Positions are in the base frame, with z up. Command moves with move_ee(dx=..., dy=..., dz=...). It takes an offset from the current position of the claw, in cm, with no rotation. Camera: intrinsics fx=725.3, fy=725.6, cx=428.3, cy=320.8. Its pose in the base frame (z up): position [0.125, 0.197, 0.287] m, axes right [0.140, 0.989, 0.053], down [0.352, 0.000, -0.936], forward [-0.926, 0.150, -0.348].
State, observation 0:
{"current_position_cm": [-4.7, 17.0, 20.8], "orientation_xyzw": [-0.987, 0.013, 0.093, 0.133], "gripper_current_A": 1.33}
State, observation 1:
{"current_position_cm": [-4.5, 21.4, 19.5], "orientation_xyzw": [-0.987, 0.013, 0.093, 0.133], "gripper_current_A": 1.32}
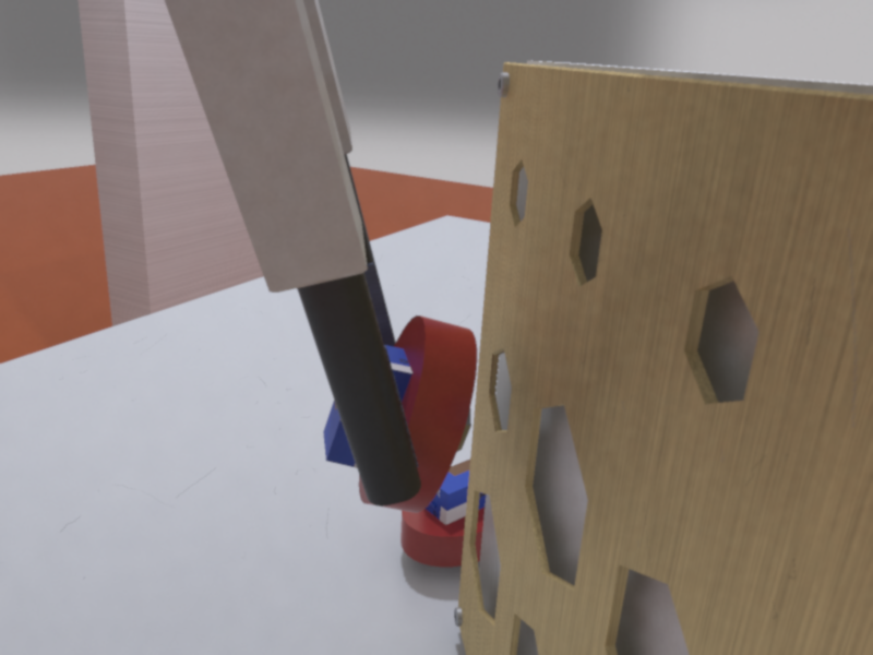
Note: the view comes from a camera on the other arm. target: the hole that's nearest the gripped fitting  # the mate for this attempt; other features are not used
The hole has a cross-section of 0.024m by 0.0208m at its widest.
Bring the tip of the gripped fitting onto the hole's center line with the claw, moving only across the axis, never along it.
move_ee(dx=-0.1, dy=0.0, dz=1.0)

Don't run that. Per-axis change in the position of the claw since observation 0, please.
[0.2, 4.4, -1.3]

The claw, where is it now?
[-4.5, 21.4, 19.5]

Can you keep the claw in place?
move_ee(dx=0.0, dy=0.0, dz=0.0)
